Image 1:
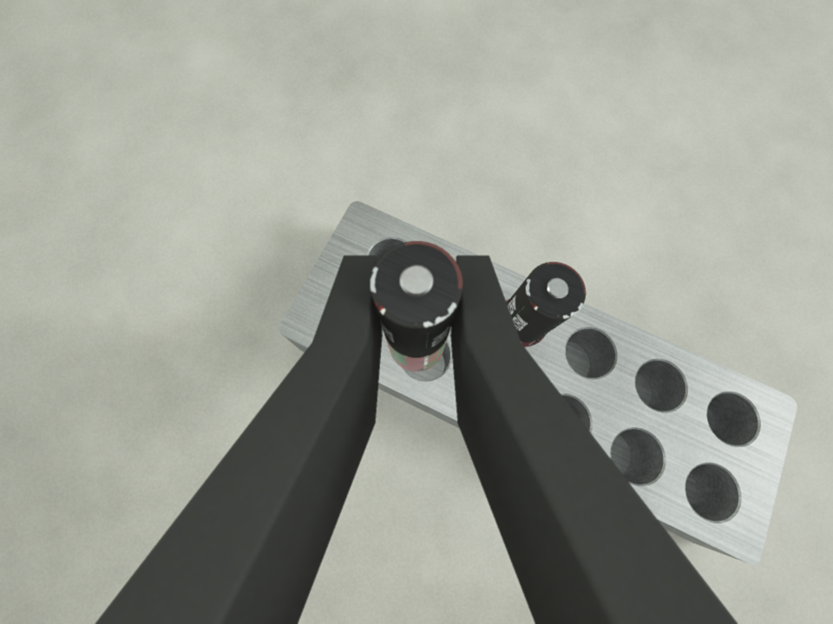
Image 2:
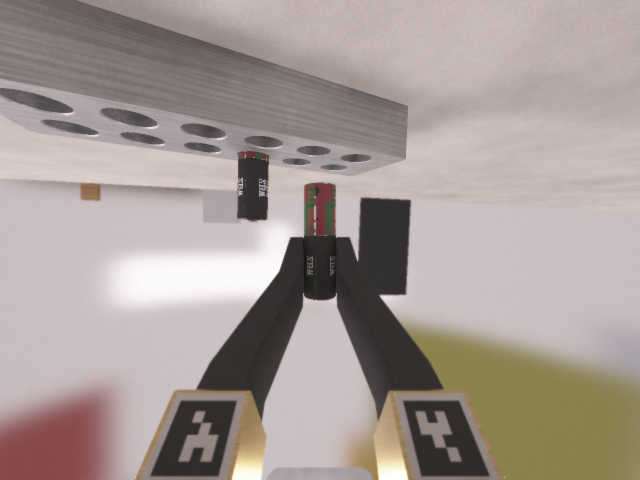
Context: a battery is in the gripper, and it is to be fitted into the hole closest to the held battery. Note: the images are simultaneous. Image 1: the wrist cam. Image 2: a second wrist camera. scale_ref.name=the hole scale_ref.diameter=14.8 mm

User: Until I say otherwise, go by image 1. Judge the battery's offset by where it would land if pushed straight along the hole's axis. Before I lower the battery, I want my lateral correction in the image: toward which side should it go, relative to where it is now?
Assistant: The right.
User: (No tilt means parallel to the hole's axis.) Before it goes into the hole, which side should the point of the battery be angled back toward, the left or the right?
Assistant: It should be angled back toward the left.
